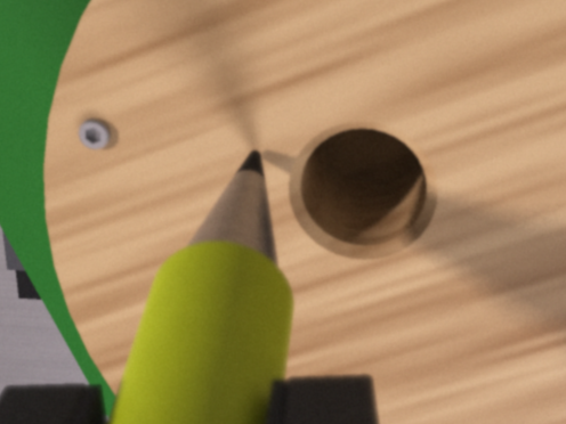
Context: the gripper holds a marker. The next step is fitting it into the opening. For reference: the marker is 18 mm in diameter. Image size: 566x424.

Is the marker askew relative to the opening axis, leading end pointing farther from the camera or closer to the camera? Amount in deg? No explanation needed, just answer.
Closer, 5°
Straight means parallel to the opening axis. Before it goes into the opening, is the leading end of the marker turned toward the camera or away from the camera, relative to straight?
toward
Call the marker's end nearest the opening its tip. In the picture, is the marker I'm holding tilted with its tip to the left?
Yes
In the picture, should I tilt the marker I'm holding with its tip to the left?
No
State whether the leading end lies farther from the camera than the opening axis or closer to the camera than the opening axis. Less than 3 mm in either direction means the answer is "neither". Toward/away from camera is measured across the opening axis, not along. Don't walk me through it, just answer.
neither
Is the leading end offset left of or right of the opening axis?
Left
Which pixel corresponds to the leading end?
(255, 155)
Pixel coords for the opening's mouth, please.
(362, 192)
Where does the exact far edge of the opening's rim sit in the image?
(344, 247)
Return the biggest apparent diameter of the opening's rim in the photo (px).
127 px
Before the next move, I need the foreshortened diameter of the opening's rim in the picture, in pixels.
117 px
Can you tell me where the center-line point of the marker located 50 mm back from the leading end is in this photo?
(212, 348)
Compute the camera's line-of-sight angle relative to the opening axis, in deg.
23°
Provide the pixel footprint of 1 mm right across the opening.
6.3
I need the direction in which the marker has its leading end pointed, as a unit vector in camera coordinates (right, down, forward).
[0.04, -0.54, 0.84]
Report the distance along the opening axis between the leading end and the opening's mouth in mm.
2 mm
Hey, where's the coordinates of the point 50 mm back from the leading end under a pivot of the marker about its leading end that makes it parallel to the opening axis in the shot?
(188, 306)
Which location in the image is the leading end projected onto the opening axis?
(362, 196)
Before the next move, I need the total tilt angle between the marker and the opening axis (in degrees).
7°
